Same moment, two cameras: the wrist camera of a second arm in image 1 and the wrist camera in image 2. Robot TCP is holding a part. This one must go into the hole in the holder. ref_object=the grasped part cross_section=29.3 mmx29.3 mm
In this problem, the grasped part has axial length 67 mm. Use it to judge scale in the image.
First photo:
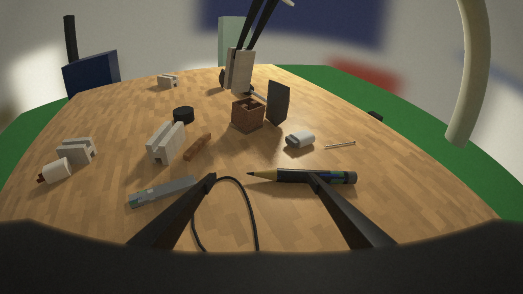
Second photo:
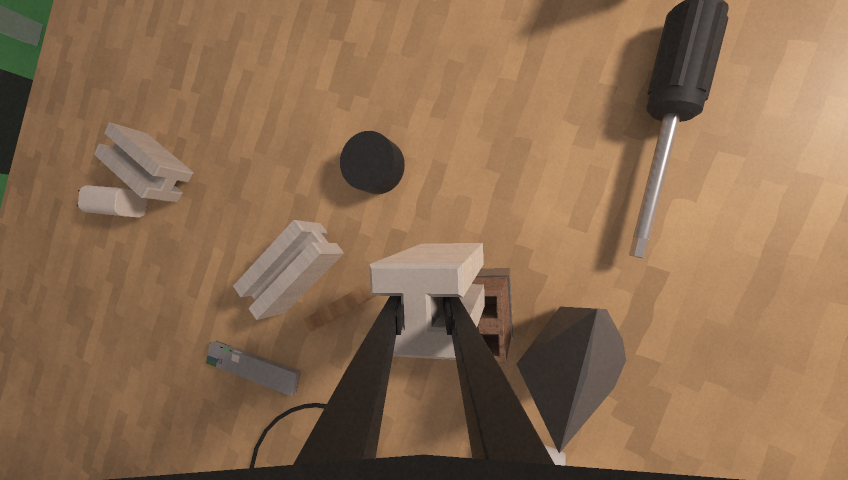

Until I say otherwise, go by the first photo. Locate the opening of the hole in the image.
[249, 103]
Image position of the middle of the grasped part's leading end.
[236, 89]
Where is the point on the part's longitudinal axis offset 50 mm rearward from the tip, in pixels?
[240, 59]
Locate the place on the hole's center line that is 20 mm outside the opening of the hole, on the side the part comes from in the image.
[250, 91]
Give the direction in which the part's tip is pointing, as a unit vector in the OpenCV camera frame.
[-0.18, 0.79, 0.59]
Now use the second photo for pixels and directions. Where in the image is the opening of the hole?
[467, 326]
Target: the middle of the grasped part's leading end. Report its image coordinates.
[452, 273]
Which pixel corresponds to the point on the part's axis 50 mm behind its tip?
[428, 299]
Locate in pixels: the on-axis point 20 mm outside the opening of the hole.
[459, 339]
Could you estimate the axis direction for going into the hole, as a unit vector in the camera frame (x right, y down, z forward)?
[0.29, -0.09, 0.95]
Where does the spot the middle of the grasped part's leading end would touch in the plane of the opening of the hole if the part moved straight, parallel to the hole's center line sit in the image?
[458, 269]
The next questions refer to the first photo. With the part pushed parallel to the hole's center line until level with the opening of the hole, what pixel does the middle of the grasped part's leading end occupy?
[235, 96]
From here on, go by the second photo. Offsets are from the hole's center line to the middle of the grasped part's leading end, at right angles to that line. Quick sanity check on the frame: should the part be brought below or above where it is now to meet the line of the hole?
Below
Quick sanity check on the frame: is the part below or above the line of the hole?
Above
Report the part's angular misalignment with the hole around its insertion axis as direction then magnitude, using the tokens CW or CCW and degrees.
CW 2.1
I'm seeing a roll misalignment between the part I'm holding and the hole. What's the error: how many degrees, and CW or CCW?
2.1° CW
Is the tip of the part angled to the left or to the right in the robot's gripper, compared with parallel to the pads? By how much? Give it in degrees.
Right, 14.3°
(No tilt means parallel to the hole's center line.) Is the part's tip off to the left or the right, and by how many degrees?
The left, 2.7°
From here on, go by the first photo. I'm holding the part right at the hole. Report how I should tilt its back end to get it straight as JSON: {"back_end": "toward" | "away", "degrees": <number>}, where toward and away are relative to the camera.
{"back_end": "toward", "degrees": 1.9}
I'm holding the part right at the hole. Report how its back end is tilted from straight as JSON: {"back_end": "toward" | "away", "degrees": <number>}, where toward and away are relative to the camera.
{"back_end": "away", "degrees": 1.9}
